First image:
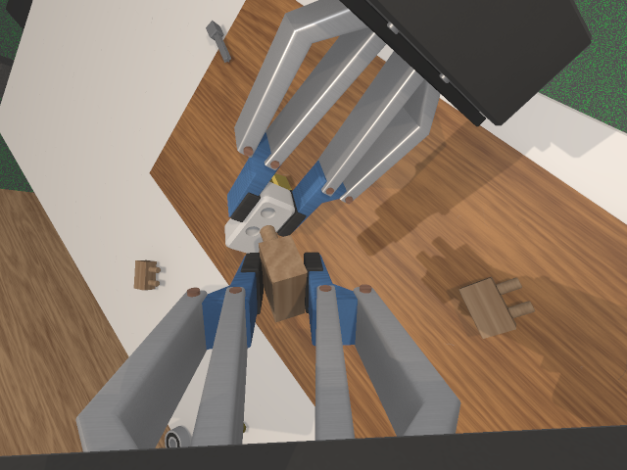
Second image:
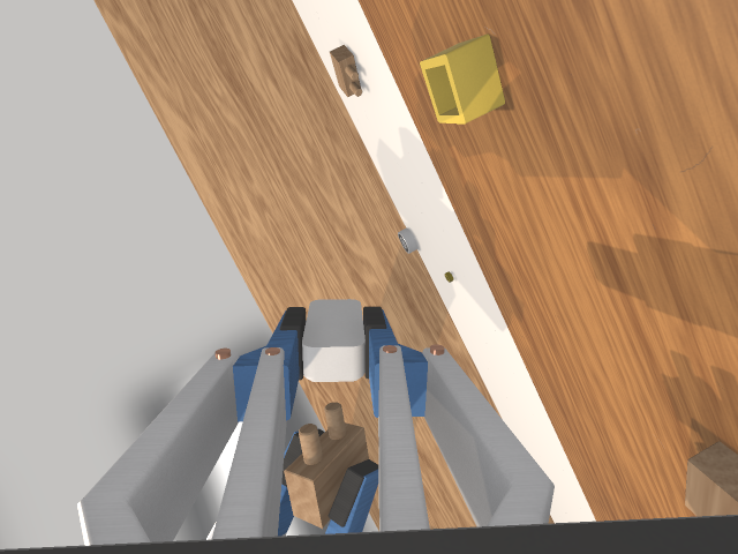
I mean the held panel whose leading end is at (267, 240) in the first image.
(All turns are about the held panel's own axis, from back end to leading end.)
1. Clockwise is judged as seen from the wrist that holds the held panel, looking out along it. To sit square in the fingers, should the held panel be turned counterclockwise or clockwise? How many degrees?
0°
